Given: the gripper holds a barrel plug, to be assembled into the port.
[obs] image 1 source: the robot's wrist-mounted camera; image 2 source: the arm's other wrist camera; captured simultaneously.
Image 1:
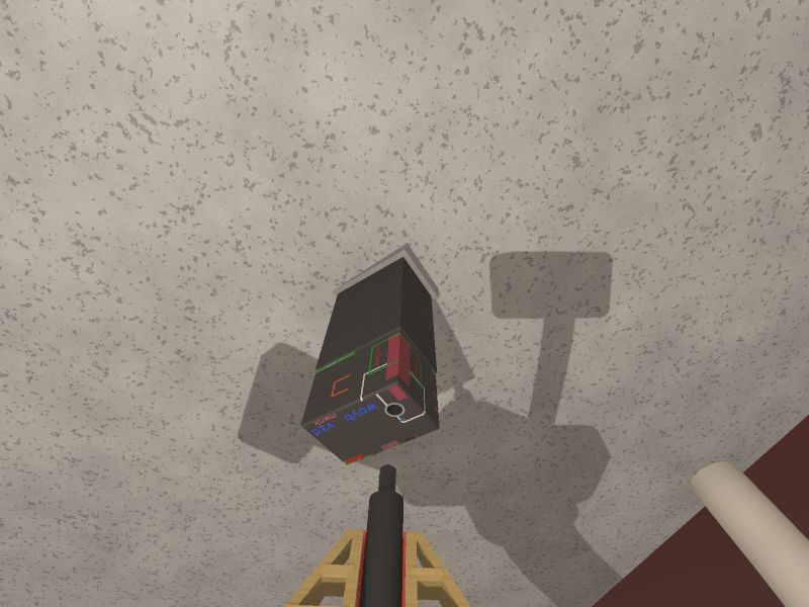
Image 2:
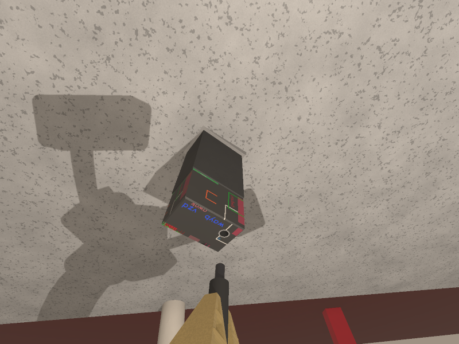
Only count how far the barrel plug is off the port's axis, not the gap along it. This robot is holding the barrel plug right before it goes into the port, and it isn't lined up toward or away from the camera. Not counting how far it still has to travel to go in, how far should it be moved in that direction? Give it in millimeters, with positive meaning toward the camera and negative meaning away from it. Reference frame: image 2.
-0.9 mm
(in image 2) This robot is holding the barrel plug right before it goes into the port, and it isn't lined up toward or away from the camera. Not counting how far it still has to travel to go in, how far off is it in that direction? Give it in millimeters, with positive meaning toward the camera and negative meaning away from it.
+0.9 mm
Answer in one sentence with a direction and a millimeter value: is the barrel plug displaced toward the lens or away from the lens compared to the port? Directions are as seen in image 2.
It is displaced 0.9 mm toward the lens.
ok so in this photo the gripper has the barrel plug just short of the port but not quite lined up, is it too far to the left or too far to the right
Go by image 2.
too far to the left
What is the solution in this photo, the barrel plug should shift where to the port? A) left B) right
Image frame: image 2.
B
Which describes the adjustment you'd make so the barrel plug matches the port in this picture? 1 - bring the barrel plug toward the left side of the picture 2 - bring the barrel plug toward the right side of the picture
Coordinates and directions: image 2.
2
